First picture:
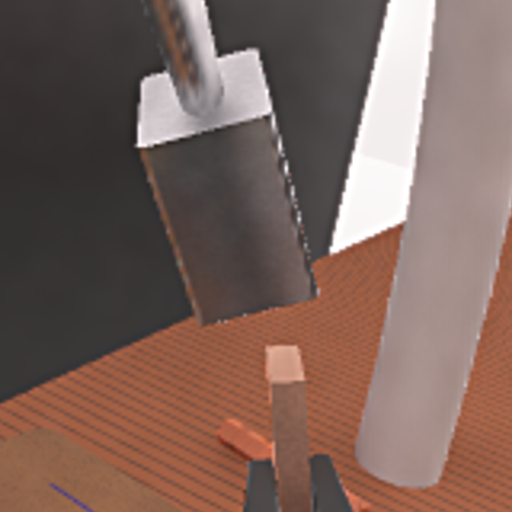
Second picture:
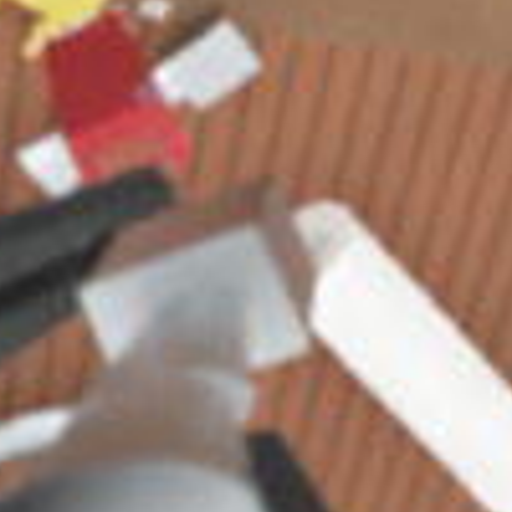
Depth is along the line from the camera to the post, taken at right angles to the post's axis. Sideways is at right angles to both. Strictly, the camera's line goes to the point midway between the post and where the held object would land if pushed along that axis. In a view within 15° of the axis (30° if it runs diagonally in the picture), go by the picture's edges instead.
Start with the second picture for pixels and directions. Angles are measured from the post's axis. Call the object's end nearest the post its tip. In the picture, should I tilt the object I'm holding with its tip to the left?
Yes
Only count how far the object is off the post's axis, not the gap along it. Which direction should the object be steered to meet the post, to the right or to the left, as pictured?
It should be steered to the left.
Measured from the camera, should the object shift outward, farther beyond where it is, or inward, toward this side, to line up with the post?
Outward
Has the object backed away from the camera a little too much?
No
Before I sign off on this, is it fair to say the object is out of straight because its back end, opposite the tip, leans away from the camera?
No
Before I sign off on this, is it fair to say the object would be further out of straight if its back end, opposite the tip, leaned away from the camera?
No
